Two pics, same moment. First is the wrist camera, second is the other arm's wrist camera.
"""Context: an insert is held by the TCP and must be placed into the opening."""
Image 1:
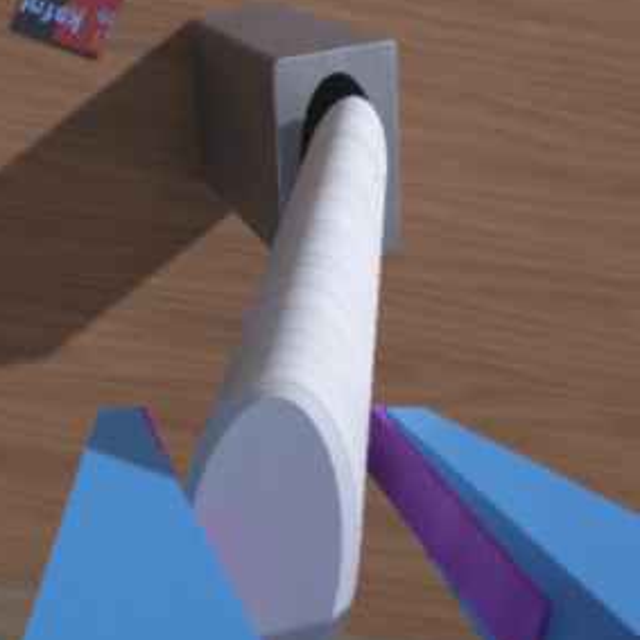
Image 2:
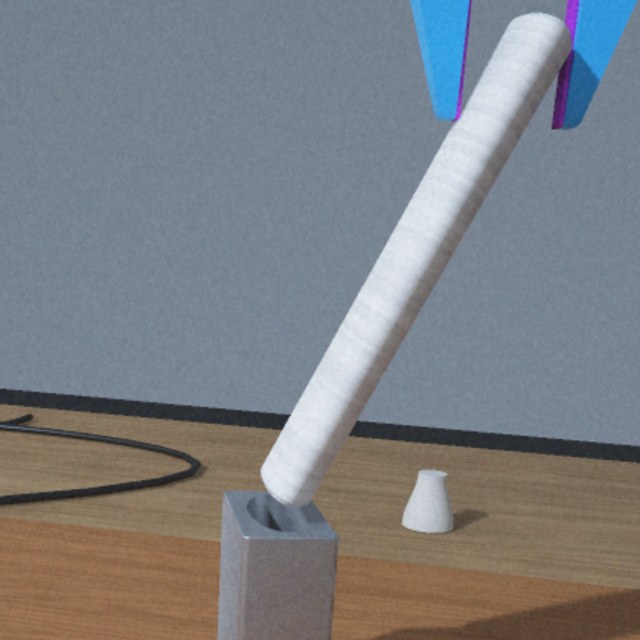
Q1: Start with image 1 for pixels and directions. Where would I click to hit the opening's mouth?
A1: [338, 159]
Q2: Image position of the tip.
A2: [342, 183]
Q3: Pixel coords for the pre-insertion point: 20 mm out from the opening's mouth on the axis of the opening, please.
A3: [385, 190]
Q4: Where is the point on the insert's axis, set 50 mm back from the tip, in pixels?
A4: [323, 272]
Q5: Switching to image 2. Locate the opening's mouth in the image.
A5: [277, 512]
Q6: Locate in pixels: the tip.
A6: [283, 487]
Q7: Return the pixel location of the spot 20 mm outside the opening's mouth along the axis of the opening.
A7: [281, 436]
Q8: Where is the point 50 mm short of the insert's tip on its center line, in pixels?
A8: [380, 316]
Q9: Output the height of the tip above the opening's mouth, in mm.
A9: 5.8 mm
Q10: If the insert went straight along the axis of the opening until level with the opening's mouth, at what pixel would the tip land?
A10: [282, 509]
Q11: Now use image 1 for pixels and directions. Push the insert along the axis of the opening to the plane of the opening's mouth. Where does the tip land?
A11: [330, 175]
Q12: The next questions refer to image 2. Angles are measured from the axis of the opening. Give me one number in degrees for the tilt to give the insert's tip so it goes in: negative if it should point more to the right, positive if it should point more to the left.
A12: -26°
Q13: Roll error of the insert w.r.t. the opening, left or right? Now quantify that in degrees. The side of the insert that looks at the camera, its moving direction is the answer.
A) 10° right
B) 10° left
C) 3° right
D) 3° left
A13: B
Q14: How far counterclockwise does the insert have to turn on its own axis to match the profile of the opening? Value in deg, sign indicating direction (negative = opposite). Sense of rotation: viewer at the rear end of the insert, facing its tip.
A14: 10
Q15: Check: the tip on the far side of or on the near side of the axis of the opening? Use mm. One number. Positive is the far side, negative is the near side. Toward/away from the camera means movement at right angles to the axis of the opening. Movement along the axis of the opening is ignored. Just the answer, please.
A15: 3.3
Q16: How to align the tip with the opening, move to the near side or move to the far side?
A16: near side
